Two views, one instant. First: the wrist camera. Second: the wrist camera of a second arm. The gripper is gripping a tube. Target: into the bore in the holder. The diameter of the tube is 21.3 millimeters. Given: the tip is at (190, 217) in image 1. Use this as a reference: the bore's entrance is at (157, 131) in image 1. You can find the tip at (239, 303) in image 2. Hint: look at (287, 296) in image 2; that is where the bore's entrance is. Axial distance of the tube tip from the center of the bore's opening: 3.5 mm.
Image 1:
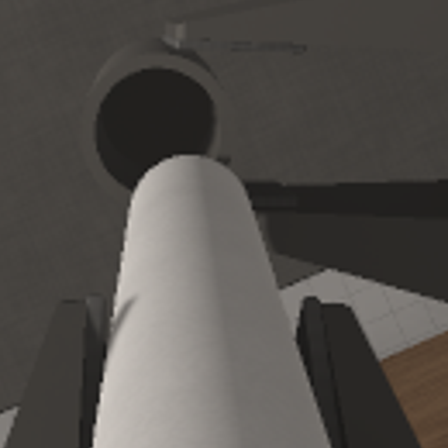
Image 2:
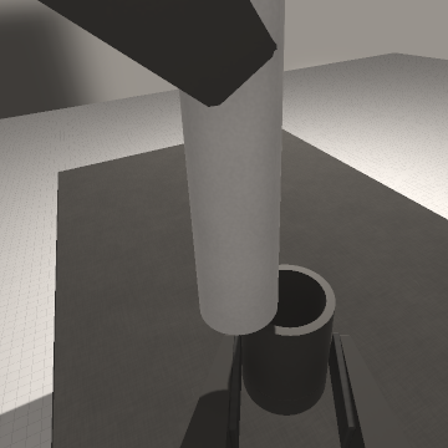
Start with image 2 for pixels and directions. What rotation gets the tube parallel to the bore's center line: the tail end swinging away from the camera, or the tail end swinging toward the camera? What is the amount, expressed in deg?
Toward, 1°

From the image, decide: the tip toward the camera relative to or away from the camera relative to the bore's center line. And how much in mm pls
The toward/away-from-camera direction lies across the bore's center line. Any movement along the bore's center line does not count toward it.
Toward, 6 mm

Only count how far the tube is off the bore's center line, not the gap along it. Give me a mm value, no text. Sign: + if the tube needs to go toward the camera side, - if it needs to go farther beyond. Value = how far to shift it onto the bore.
-6

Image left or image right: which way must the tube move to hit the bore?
Image right
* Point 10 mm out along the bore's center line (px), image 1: (158, 141)
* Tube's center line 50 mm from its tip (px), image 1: (198, 316)
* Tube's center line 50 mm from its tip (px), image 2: (232, 129)
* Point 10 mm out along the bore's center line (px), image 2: (288, 269)
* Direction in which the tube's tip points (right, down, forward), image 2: [0.00, 0.90, 0.43]
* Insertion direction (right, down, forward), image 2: [0.00, 0.89, 0.45]
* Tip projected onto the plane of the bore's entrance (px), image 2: (239, 312)
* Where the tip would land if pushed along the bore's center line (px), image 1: (189, 212)
